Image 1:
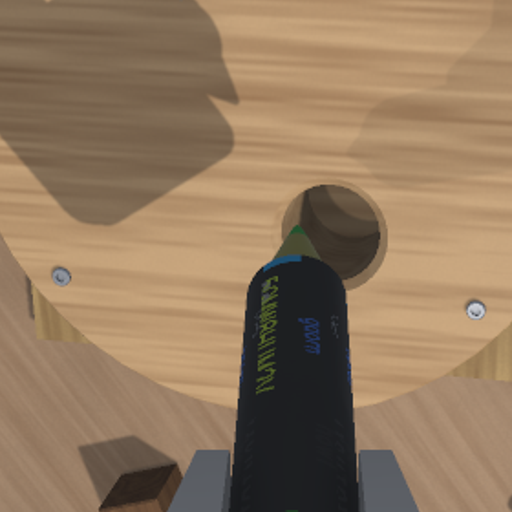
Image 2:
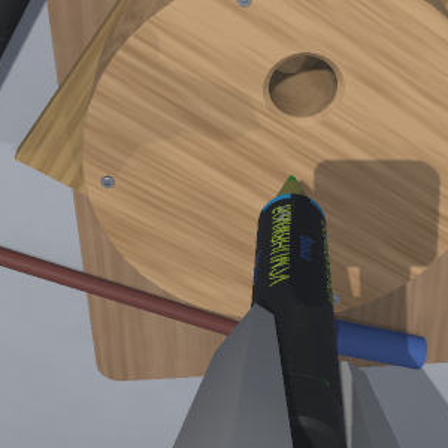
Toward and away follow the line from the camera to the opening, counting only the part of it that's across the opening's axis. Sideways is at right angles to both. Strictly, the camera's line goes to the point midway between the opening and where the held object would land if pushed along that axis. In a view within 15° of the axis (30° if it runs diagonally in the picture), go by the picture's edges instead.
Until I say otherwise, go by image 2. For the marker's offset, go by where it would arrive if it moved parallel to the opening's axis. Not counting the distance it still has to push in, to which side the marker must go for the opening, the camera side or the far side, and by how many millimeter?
To the camera side, 8.6 mm.
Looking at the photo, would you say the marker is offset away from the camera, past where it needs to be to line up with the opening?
Yes
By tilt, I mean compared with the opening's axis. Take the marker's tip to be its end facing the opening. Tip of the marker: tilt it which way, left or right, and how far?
3° to the left
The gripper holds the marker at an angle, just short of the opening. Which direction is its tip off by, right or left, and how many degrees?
Right, 3 degrees
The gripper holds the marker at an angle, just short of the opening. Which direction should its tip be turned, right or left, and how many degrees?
Left, 3 degrees
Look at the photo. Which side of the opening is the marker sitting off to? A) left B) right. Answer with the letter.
A
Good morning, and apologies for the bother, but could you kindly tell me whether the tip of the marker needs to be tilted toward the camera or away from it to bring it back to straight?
Toward
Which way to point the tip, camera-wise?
Toward the camera.
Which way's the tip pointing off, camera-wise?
Away from the camera.
